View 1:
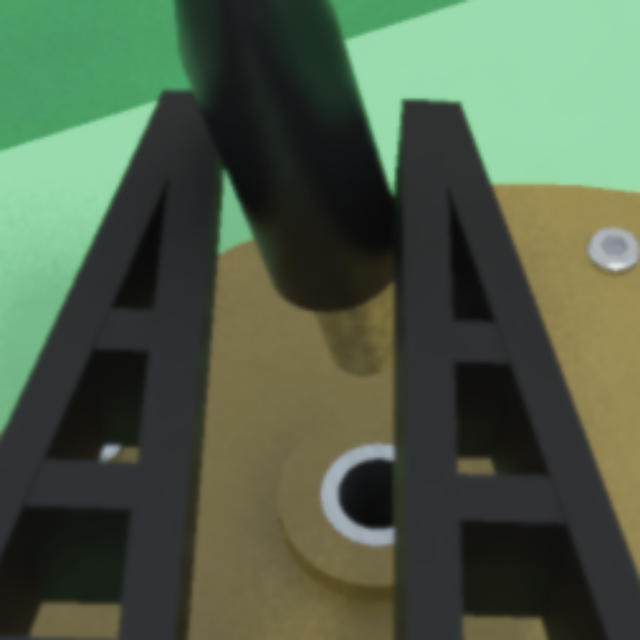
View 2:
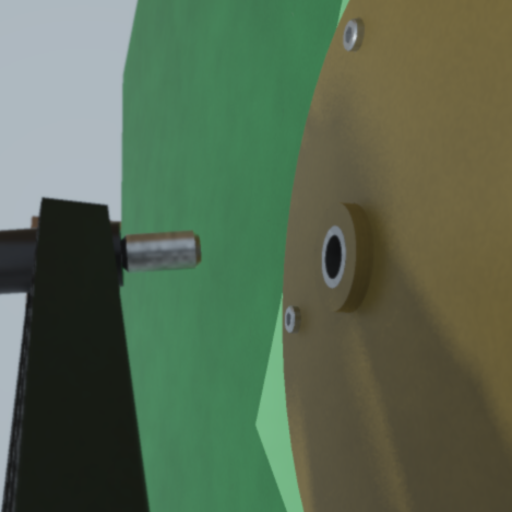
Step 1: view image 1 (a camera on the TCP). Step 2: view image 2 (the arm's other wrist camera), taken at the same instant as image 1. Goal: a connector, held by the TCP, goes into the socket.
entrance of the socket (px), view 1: [378, 493]
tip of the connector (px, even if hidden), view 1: [370, 349]
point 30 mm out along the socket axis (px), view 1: [370, 253]
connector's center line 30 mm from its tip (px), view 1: [265, 54]
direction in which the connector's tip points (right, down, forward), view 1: [0.21, 0.66, 0.72]
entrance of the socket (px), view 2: [333, 256]
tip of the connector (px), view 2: [199, 248]
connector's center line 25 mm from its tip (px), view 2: [24, 260]
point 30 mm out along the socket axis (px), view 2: [123, 243]
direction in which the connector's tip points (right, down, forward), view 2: [0.99, -0.07, -0.07]
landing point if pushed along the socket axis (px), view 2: [332, 257]
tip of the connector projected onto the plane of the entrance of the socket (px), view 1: [375, 492]

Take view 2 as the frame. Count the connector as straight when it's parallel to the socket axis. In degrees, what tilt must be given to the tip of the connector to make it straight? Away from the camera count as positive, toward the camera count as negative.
+7.4°

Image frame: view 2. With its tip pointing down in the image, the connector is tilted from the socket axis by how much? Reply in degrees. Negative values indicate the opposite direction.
-7.4

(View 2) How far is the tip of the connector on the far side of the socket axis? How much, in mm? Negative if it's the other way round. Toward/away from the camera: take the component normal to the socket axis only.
0.2

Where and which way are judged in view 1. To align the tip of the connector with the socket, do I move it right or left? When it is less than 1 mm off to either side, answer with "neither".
neither
